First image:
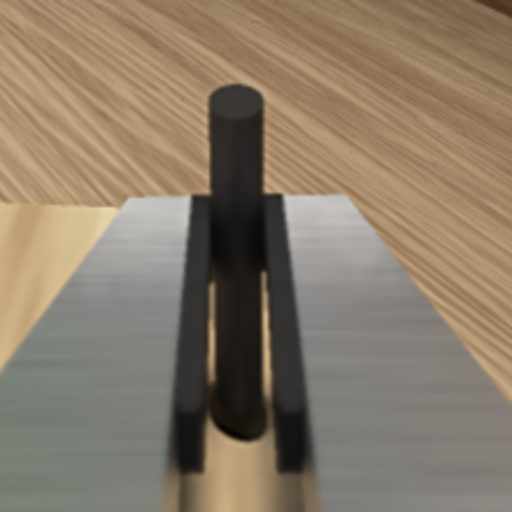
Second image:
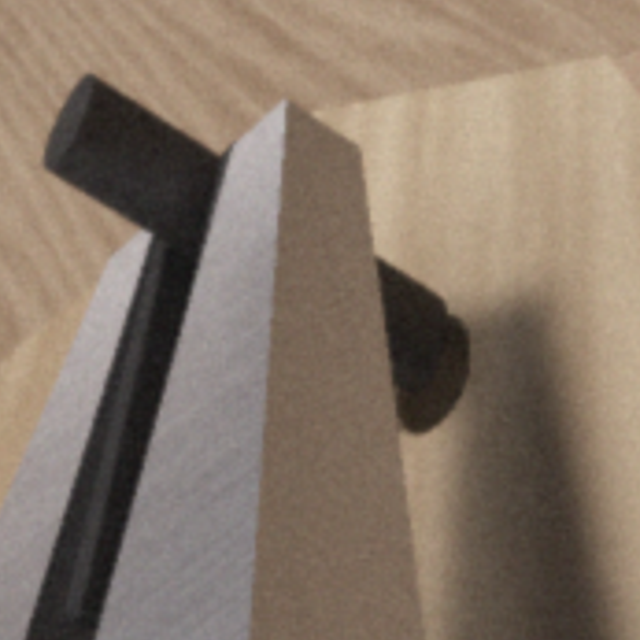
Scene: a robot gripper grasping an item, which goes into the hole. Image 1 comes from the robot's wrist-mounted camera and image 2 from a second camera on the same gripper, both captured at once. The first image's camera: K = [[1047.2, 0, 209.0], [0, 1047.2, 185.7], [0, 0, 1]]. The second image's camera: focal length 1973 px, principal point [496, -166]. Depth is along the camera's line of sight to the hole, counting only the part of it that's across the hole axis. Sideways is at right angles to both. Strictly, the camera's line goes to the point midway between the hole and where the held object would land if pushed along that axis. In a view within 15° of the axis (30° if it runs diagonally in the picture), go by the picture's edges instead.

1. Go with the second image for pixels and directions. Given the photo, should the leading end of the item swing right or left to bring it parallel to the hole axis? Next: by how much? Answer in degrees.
13° left
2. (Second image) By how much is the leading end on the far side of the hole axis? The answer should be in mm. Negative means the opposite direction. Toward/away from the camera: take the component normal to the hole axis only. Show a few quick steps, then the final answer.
The second image: leading end at [425, 343], hole at [430, 373]
The first image: leading end at [239, 388], hole at [238, 407]
Let g be the gap along the axis, d the offset away from the second image's camera, and s the offset to the right in the second image
s ≈ 1.1 mm
In the second image it looks 1.8 mm out along the axis: 0.82 g + 0.58 d = 1.8
In the first image it looks -0.5 mm across the axis (right is positive): -0.7 d + 0.71 s = -0.5
Solving: g = 0.9 mm, d = 1.8 mm
=> 1.8
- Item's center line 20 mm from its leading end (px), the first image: [237, 211]
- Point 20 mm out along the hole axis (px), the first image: [293, 233]
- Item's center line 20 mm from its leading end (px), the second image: [201, 203]
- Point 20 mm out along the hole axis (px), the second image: [261, 191]
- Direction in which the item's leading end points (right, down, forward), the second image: [0.75, 0.57, 0.34]
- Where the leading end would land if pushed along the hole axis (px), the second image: [431, 350]
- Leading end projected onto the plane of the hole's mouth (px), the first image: [237, 394]
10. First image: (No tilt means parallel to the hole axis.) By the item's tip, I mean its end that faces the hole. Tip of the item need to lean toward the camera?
Yes
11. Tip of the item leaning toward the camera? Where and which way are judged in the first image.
No
